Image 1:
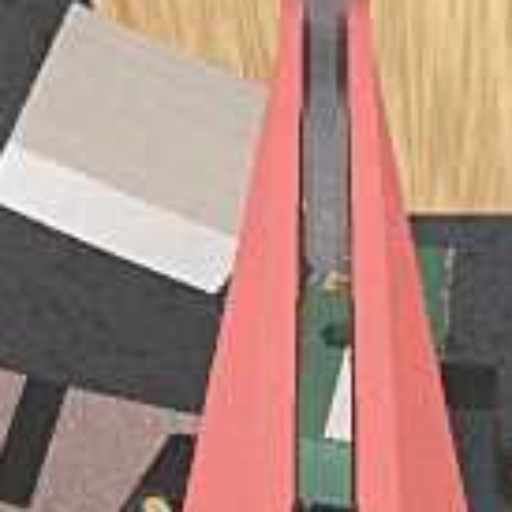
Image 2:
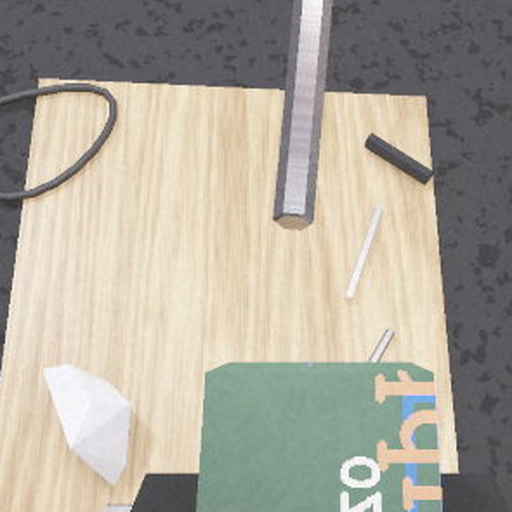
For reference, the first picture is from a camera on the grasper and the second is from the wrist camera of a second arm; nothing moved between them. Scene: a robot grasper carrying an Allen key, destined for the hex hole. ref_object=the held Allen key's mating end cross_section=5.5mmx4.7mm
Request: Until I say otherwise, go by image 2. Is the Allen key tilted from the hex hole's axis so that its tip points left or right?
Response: left

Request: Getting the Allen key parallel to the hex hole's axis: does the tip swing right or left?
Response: right

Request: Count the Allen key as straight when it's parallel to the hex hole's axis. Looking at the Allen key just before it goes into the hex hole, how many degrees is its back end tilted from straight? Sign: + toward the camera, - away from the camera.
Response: +11°

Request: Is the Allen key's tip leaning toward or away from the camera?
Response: It's leaning away from the camera.

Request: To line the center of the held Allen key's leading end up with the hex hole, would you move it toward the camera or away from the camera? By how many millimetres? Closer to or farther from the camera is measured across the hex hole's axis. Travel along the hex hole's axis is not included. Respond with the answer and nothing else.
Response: away, 6.6 mm
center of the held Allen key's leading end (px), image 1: (325, 257)
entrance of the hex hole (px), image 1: (339, 334)
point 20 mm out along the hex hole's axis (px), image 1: (334, 251)
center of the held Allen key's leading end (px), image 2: (292, 223)
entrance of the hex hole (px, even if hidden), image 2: (290, 424)
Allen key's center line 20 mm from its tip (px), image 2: (305, 88)
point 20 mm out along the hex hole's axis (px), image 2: (292, 288)
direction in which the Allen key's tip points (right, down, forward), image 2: [-0.08, 0.98, -0.17]
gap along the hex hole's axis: 26.1 mm
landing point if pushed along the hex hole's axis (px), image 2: (289, 407)
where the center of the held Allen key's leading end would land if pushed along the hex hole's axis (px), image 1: (332, 367)

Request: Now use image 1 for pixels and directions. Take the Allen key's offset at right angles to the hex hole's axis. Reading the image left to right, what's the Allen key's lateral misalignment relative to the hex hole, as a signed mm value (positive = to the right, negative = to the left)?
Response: -1.3 mm

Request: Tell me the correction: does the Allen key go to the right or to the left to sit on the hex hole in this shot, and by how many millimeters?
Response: To the right, 1.3 millimeters
